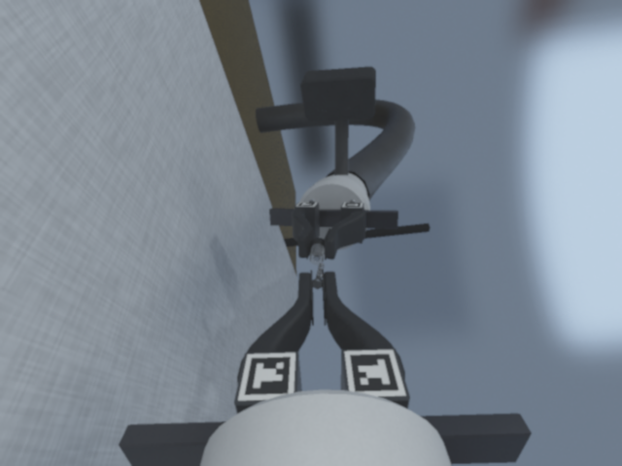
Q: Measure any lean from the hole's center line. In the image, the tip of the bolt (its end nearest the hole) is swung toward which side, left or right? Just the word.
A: right
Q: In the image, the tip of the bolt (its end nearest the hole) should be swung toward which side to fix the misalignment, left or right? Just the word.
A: left
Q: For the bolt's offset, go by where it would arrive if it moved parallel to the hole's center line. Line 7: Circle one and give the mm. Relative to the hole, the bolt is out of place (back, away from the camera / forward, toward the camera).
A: Forward, toward the camera, 5.9 mm
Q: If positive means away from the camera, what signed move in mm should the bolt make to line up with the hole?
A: +5.9 mm
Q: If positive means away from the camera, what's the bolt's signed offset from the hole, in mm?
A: -5.9 mm
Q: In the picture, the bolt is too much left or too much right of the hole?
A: Too much right
